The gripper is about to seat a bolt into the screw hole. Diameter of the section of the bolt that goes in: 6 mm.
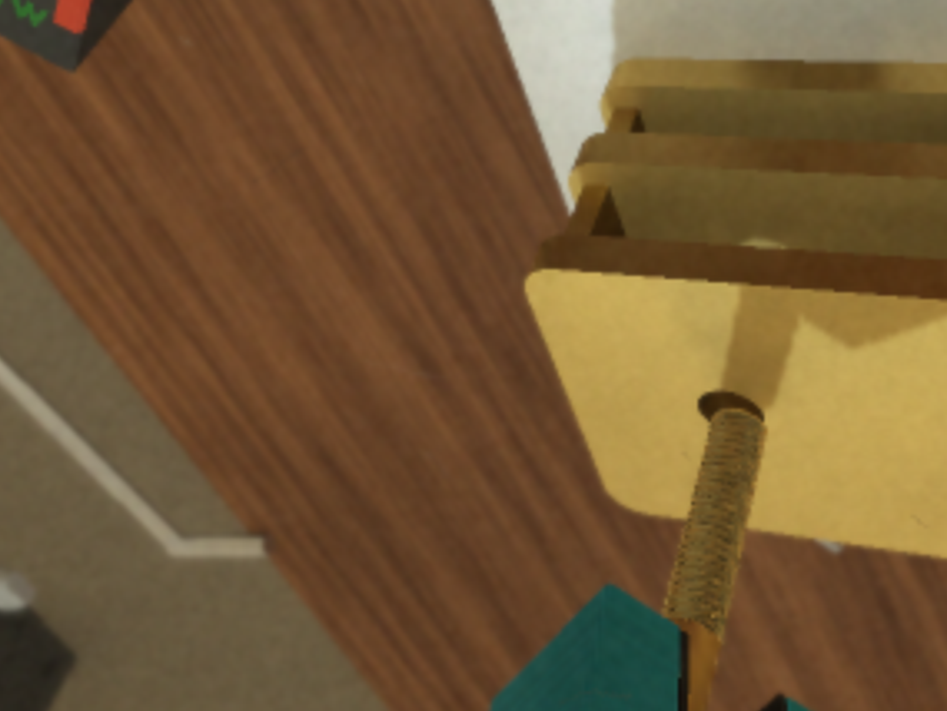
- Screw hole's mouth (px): (730, 412)
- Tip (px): (739, 424)
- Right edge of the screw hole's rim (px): (764, 423)
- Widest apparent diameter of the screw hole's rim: 70 px
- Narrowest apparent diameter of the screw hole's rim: 38 px
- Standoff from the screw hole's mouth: 0.26 cm
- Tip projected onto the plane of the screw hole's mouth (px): (745, 403)
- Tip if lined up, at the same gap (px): (725, 433)

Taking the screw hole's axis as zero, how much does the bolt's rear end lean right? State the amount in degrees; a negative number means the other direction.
1

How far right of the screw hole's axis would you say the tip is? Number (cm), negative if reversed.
0.12

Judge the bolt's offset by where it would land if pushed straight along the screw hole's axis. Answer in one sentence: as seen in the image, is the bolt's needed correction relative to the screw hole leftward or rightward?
Its needed correction is leftward.

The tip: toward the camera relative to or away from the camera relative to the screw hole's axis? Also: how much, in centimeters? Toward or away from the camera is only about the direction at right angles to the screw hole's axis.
Toward, 0.24 cm
